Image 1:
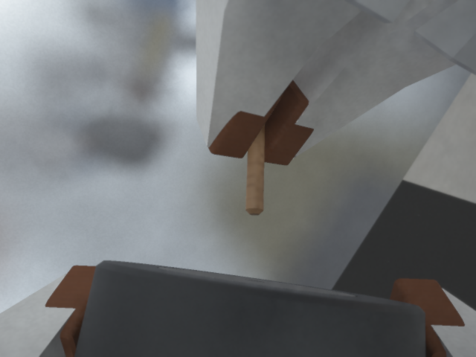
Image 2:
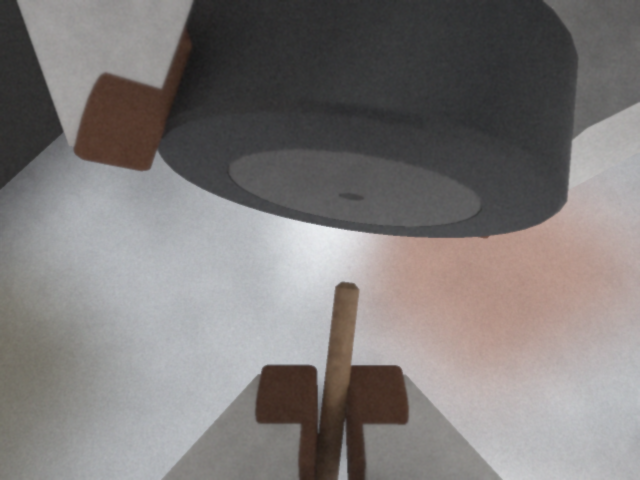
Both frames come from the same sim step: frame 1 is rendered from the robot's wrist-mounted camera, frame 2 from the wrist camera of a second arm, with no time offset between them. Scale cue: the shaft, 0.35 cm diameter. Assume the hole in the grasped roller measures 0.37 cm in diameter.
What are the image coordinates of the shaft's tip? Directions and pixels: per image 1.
(254, 214)
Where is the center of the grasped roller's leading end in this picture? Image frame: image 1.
(254, 280)
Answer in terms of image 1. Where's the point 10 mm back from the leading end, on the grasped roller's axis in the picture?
(247, 338)
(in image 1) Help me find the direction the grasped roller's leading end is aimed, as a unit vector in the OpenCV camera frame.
[0.14, -0.96, 0.26]
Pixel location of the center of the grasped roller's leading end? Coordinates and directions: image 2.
(351, 196)
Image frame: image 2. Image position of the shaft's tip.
(348, 282)
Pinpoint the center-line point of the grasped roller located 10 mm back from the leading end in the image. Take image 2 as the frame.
(361, 132)
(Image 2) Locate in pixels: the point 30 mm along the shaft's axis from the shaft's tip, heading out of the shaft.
(371, 77)
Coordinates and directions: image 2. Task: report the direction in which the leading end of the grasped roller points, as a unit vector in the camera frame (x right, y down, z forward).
[-0.16, 0.98, -0.15]
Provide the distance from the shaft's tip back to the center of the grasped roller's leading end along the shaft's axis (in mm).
12
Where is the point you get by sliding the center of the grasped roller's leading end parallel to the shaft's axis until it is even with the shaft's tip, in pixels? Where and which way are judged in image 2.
(341, 281)
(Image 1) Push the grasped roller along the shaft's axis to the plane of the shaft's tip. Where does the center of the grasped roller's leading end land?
(256, 215)
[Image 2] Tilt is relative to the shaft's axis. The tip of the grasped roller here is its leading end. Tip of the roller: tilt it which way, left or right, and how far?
2° to the right
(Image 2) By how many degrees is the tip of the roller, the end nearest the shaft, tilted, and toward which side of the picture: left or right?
2° to the left
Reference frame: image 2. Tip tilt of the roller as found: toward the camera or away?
As found, the tip is tilted 6° toward the camera.
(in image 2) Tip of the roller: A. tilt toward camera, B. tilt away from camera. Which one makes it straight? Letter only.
B
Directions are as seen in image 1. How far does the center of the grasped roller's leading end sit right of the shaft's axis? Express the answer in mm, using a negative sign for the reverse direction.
0
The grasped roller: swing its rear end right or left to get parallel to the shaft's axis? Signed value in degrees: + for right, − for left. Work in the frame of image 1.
6
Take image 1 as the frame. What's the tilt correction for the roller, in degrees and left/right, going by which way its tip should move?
6° left
